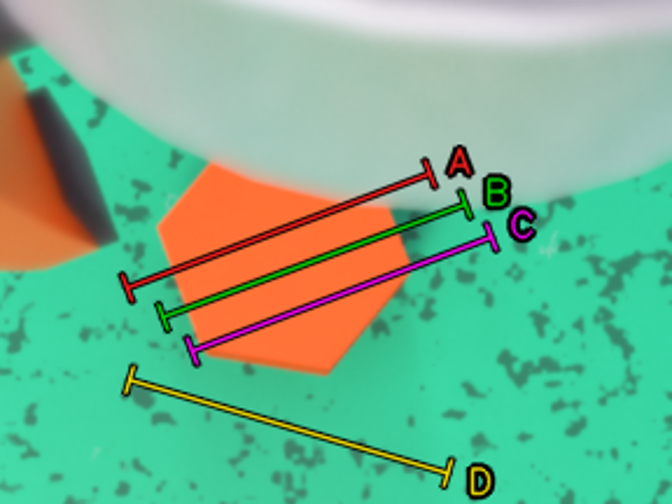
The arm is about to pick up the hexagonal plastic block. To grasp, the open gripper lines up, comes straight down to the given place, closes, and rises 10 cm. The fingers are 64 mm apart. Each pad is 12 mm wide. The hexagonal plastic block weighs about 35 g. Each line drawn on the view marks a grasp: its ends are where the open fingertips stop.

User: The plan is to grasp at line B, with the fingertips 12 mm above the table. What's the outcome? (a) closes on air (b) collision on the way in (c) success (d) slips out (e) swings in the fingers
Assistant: c
